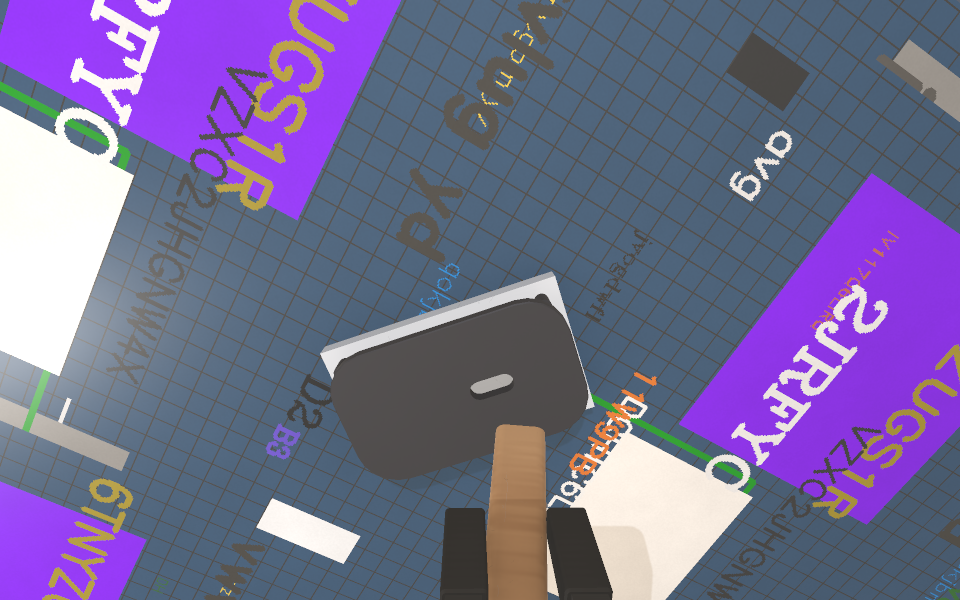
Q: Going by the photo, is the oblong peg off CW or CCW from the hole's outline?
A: It's off 19.3° CW.
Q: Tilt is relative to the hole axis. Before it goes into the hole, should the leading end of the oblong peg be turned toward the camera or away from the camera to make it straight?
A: away
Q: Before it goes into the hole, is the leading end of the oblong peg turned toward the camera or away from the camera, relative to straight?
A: toward
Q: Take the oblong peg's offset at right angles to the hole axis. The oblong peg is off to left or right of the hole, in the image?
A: Right
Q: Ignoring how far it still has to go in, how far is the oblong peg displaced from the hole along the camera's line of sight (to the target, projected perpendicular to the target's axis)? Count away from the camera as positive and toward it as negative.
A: +6.4 mm
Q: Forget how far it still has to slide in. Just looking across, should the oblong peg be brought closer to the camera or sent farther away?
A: closer
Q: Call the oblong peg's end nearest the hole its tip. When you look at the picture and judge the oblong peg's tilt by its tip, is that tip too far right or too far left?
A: The tip is too far right.
